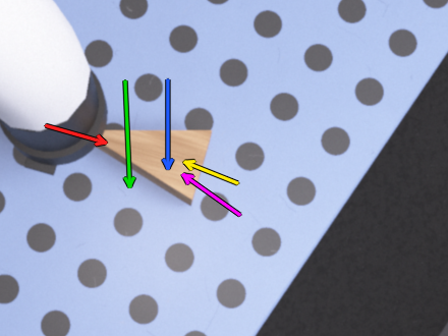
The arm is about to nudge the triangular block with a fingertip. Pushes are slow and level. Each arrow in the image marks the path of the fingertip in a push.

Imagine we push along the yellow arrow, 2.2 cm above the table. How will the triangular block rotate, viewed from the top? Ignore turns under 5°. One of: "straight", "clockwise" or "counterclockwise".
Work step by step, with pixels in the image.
The push goes from [237, 183] to [185, 162].
In the image, it goes mostly left.
The center of mass is at [162, 158].
The push's line passes through the center of mass.
Pushing left, through the center of mass, slides it with almost no turn.
Answer: straight
